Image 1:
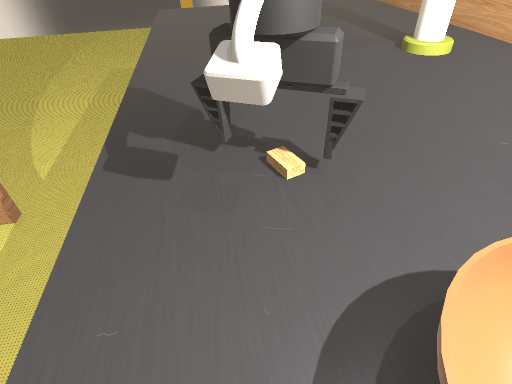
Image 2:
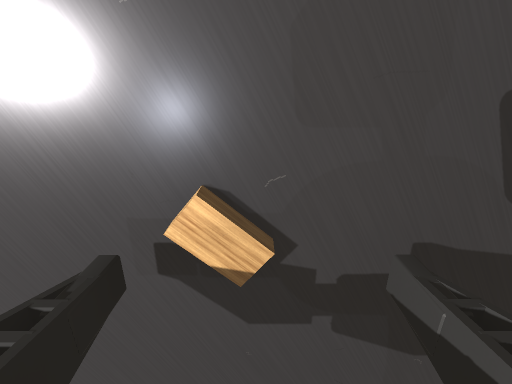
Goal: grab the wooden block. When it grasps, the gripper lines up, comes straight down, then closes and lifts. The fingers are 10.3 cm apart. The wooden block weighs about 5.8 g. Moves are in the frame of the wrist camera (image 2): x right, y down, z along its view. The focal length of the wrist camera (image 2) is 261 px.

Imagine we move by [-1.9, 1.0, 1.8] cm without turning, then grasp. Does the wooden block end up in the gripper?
No.

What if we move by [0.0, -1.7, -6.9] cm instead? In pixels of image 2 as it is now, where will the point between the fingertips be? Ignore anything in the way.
[256, 305]
